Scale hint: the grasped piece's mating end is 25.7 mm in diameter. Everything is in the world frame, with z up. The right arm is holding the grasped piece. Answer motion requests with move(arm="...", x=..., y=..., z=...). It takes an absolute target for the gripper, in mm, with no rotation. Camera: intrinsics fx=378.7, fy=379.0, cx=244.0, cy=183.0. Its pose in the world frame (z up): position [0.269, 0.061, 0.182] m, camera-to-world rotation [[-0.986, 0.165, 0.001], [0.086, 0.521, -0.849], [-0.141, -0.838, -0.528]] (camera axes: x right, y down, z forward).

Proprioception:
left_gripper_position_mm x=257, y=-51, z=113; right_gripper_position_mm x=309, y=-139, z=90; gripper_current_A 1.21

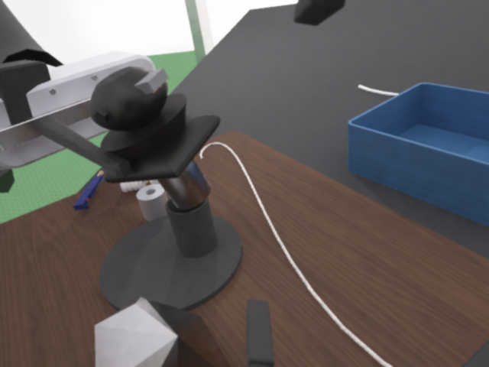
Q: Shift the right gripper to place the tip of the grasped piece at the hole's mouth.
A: move(arm="right", x=316, y=-148, z=81)
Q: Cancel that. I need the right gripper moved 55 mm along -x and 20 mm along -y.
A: move(arm="right", x=254, y=-159, z=90)
